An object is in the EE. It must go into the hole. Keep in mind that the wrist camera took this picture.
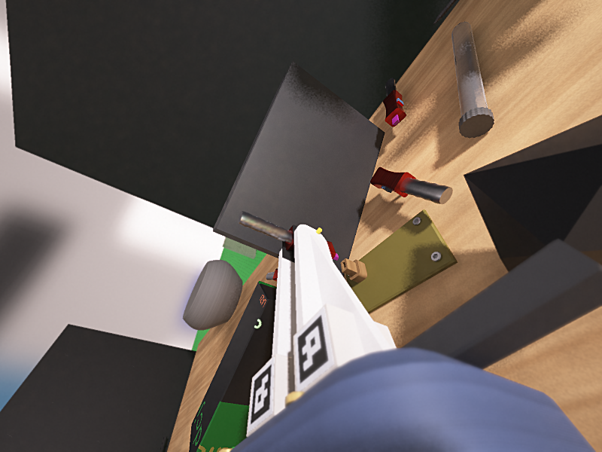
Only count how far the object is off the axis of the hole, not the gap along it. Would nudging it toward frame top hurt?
Yes
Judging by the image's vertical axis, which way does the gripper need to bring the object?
Down
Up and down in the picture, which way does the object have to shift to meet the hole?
Down
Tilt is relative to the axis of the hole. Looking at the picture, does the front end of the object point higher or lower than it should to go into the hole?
higher
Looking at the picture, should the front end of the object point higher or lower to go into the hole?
lower
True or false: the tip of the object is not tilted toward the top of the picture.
False
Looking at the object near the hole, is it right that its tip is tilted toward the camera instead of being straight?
No
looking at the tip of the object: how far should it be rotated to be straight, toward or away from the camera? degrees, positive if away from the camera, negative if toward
-5°
